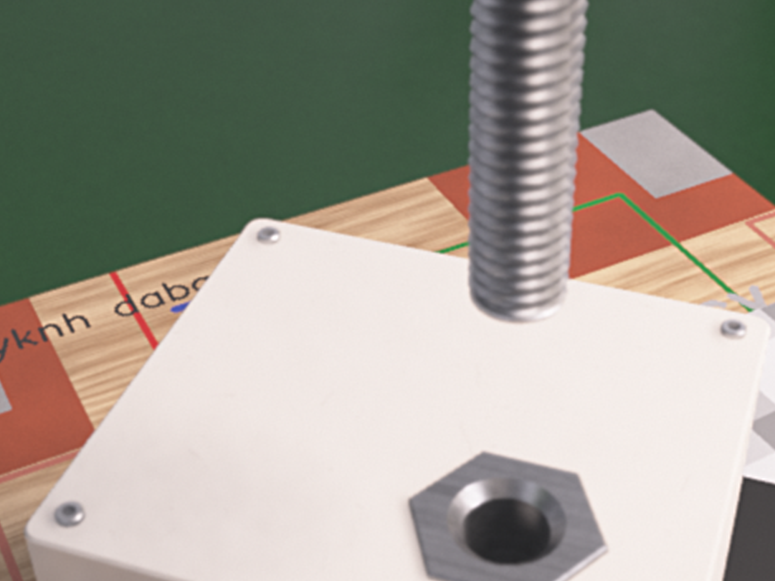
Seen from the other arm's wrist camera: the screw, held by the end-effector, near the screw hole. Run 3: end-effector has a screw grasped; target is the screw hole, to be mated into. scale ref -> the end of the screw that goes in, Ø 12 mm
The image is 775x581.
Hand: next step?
It's lined up and straight, so guide it straight in.
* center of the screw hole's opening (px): [506, 520]
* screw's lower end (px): [517, 295]
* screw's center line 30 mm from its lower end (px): [526, 75]
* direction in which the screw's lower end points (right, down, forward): [0.02, 0.77, 0.64]
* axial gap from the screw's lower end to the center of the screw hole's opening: 39.4 mm
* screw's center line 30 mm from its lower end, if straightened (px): [527, 74]
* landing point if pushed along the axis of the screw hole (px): [506, 520]
